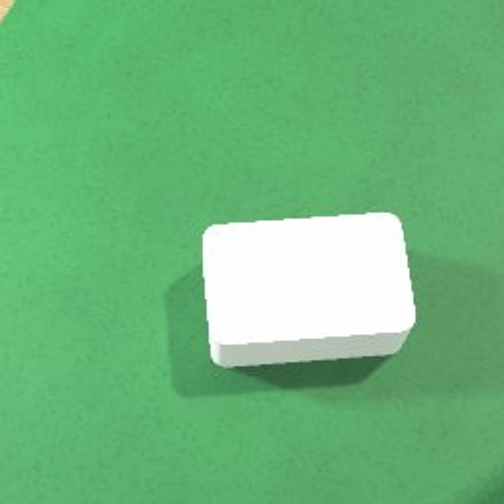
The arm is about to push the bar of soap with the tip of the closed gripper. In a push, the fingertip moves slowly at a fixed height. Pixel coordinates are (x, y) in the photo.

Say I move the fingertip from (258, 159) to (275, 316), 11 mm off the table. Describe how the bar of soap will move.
It slides, and turns counterclockwise by about 35° (seen from above).

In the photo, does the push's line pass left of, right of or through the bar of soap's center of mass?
Left of it

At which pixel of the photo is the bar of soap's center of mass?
(304, 290)

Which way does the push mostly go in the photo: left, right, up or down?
down
